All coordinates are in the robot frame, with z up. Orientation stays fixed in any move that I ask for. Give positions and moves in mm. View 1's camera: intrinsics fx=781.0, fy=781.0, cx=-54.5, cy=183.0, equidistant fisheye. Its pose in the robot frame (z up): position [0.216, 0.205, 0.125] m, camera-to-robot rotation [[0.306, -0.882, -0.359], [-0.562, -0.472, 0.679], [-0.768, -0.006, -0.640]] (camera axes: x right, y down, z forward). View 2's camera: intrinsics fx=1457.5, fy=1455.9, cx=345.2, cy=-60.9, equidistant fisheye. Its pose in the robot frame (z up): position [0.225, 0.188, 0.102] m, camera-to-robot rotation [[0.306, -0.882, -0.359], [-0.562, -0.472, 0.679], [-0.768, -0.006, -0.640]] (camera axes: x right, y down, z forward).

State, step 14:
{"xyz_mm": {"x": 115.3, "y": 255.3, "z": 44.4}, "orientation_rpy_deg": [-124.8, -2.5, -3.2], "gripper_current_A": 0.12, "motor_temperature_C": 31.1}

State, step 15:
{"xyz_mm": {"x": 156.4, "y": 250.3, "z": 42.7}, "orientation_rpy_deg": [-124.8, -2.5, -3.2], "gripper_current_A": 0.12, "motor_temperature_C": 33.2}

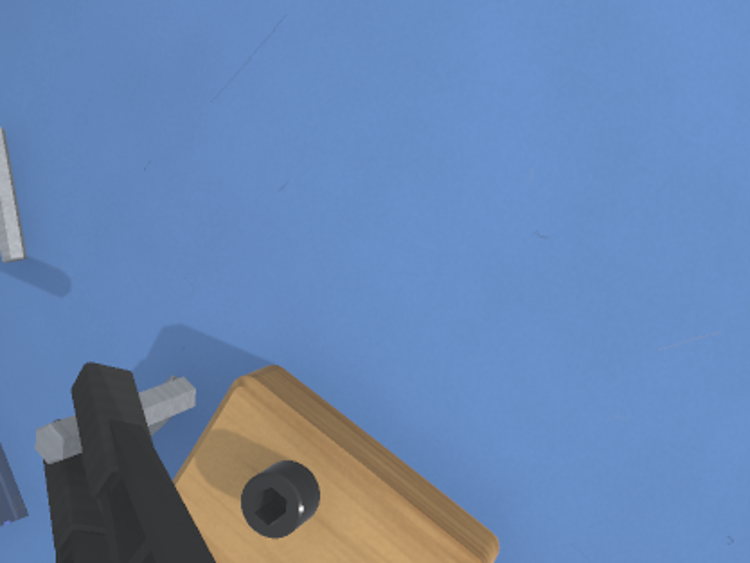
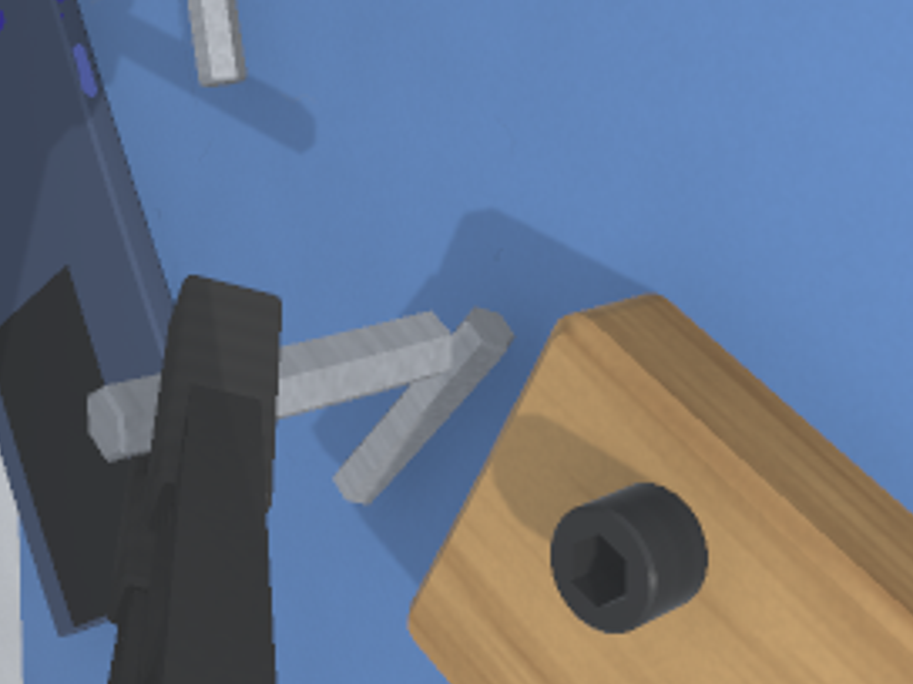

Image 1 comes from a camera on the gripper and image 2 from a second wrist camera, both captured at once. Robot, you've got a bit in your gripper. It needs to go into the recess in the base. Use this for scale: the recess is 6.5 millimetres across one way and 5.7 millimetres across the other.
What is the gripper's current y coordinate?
250.3

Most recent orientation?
[-124.8, -2.5, -3.2]

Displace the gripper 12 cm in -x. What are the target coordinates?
{"x": 36.4, "y": 250.3, "z": 42.7}

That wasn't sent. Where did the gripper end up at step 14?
{"x": 115.3, "y": 255.3, "z": 44.4}
